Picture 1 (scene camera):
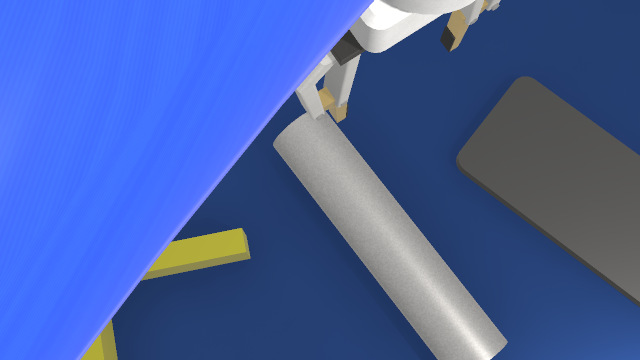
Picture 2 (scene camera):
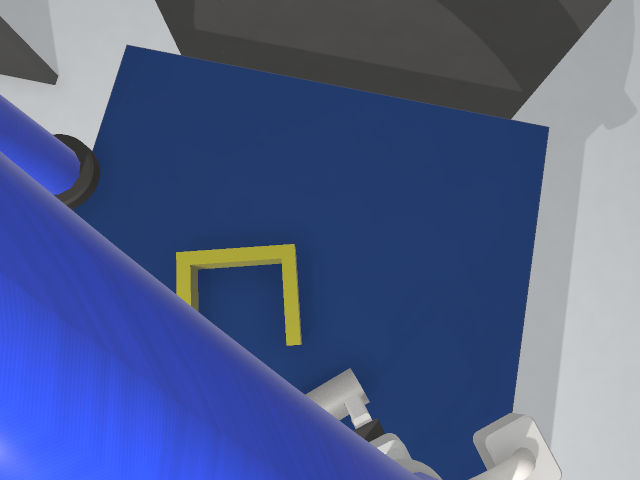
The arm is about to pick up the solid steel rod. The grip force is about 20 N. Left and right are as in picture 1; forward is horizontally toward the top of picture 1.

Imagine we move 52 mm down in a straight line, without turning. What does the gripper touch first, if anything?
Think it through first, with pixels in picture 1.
Path of the gripper's tip: (394, 78) to (387, 103)
Height above the table: 57 mm to 5 mm
After 24 mm, a finger hits the solid steel rod at (336, 132).
Answer: The solid steel rod
